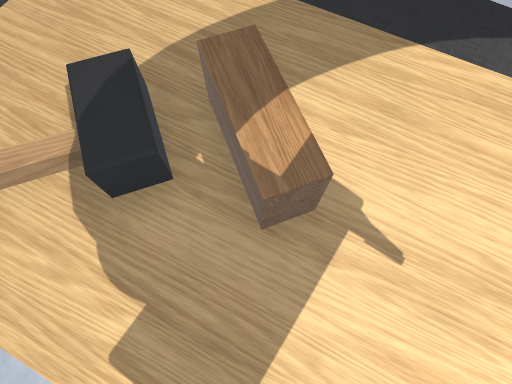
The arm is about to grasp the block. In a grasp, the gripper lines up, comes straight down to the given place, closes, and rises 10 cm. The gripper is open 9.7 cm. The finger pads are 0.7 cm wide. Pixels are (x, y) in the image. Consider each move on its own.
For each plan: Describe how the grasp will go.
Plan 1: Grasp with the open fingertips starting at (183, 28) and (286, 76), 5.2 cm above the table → It slips out as the fingers close.
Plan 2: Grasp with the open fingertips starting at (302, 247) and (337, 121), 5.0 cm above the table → It slips out as the fingers close.
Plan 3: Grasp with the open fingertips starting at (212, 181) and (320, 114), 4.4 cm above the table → It's held firmly, and lifts cleanly.
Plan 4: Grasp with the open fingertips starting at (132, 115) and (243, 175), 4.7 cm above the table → A finger hits the block on the way in.
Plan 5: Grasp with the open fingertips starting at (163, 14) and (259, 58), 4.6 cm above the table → A finger hits the block on the way in.
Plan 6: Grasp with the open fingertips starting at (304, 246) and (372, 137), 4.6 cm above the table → The fingers miss it, and close on air.
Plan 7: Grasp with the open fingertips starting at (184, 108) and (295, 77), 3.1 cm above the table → It's held firmly, and lifts cleanly.
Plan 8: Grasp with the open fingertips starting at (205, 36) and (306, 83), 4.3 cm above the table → It slips out as the fingers close.
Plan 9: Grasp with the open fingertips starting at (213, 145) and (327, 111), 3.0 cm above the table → It's held firmly, and lifts cleanly.
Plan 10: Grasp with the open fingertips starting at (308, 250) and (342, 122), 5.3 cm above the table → It slips out as the fingers close.
